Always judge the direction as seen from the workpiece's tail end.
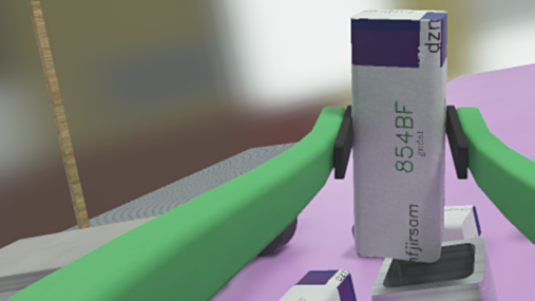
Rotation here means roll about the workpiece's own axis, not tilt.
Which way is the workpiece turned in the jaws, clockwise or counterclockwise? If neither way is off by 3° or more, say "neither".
Clockwise
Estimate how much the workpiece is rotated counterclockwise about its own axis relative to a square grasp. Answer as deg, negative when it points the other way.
-10
